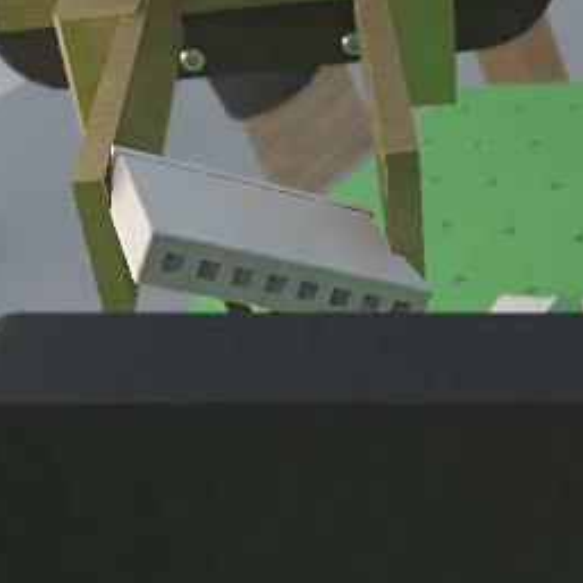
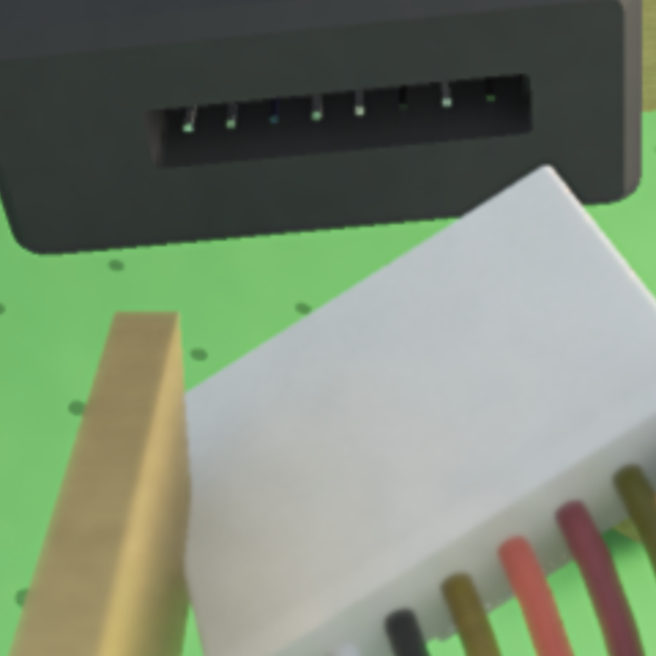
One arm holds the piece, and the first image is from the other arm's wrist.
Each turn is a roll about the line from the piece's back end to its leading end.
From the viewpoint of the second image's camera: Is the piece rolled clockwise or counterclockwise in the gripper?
counterclockwise
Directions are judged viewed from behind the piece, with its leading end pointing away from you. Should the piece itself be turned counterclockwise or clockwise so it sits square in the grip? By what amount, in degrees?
clockwise, 27°
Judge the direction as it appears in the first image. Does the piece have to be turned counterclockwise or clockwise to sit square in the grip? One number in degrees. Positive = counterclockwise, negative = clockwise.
27
